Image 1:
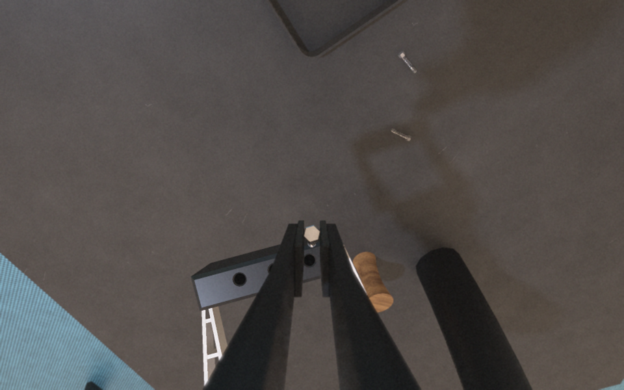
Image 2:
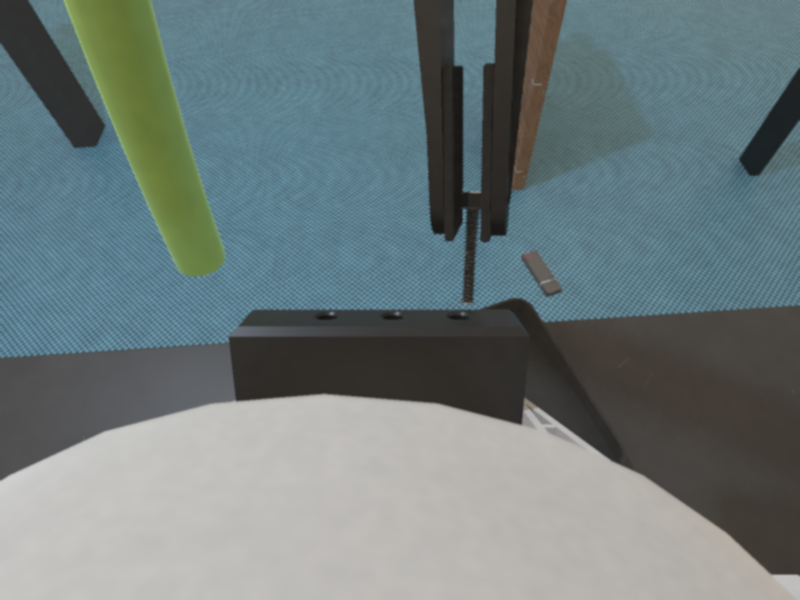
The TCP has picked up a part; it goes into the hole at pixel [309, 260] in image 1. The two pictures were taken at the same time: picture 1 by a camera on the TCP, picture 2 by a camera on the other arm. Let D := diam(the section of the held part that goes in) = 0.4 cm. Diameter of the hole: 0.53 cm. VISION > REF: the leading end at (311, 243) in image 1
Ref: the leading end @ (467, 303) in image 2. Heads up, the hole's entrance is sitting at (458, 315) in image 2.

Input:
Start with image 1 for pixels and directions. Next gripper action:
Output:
Tilt the part's tail end 14° toward the bottom of the picture, pivoting on its leading end. Shift the part 1.1 mm left and 8.0 mm toward the bottom of the picture. Then push it straight in.
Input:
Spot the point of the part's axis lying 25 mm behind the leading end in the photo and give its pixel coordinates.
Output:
(311, 235)
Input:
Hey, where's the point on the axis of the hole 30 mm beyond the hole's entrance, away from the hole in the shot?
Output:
(310, 273)
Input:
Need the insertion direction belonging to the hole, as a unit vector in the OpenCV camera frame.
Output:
[-0.02, 0.01, 1.00]
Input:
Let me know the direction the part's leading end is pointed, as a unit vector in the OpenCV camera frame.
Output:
[0.00, 0.25, 0.97]
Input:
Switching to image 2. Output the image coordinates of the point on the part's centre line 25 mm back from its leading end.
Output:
(472, 208)
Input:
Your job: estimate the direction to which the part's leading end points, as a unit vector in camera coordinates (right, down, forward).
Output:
[-0.04, 1.00, 0.08]
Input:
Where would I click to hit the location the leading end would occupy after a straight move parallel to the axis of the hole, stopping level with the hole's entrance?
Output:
(467, 306)
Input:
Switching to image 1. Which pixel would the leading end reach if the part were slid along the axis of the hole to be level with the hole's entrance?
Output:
(311, 243)
